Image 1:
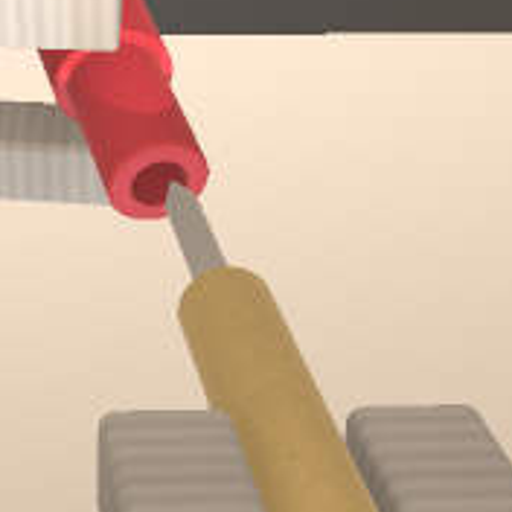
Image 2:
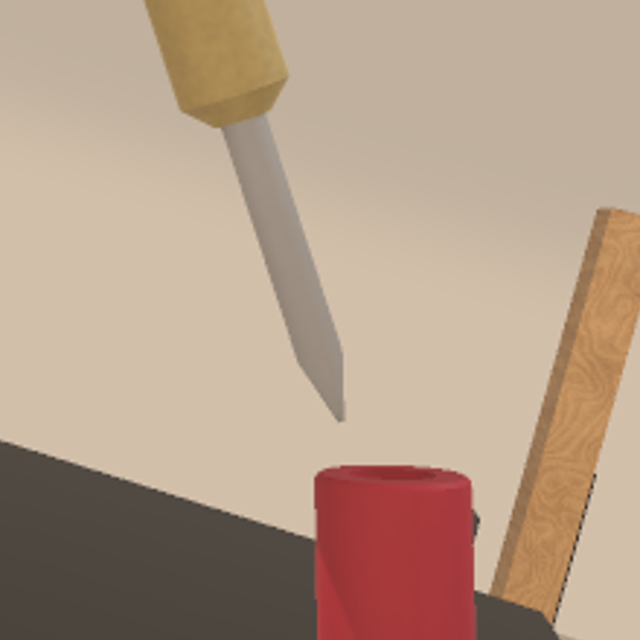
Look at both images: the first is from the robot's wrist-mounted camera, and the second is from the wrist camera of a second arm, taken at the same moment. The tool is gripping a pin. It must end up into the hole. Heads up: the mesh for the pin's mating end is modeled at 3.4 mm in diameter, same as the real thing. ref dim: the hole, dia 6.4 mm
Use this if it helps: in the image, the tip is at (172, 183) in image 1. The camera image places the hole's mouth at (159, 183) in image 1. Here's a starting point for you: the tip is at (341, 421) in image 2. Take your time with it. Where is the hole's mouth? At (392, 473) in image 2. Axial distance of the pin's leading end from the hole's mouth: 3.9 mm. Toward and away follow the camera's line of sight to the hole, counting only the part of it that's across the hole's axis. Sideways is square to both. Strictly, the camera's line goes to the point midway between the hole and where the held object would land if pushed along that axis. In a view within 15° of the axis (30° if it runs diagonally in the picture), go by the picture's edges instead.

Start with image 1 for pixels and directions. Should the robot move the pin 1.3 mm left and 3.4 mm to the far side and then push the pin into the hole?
No. Tilt the pin's tail end 20° to the far side, pivoting on its tip. Then make that move, and guide it straight in.
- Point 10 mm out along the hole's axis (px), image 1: (188, 250)
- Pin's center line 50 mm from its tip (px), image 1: (298, 481)
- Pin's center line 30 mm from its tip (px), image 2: (216, 39)
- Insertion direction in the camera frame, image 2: [0.00, 1.00, -0.08]
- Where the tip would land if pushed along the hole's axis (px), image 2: (342, 473)
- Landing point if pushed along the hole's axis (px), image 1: (161, 158)
